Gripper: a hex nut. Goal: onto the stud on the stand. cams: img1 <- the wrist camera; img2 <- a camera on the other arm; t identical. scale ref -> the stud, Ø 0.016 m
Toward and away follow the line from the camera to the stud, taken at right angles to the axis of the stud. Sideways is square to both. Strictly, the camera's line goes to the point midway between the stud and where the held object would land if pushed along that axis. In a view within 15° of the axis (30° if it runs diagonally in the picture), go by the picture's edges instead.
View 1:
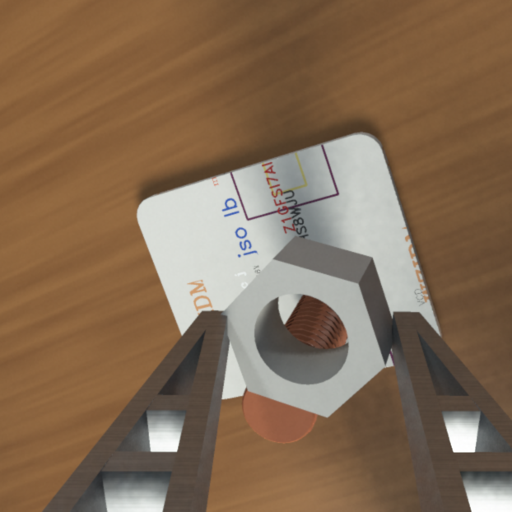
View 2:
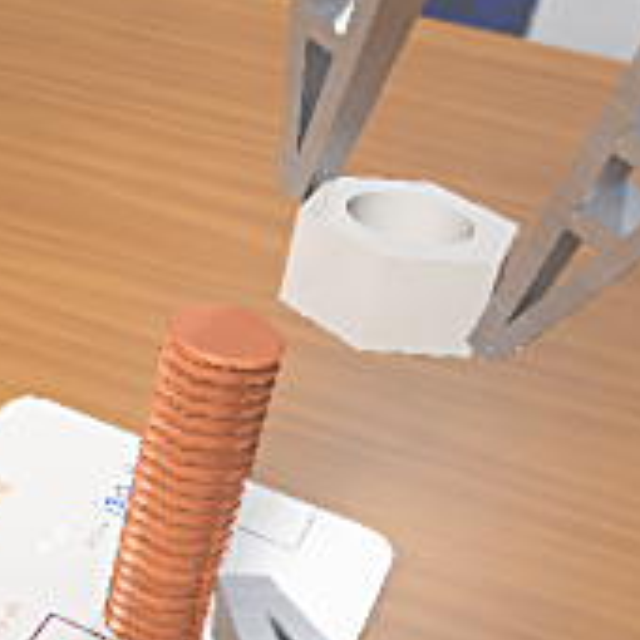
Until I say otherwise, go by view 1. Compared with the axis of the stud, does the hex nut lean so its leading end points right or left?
right
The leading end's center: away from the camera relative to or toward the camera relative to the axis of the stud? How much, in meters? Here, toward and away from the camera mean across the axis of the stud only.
toward, 0.0250 m
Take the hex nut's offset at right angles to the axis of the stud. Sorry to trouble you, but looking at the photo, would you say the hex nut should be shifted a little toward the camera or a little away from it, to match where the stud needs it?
away
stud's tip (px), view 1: [277, 410]
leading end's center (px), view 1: [320, 308]
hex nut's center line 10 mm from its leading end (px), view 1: [306, 330]
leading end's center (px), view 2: [384, 308]
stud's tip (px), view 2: [226, 330]
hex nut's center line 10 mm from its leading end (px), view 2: [402, 242]
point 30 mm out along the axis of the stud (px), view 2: [280, 112]
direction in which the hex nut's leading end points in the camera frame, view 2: [-0.09, 0.86, 0.49]
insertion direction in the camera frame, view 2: [-0.12, 0.85, 0.52]
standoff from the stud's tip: 0.0007 m
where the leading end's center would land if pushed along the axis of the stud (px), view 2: [383, 313]
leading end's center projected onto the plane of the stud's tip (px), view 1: [321, 306]
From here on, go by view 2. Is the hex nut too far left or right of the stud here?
right
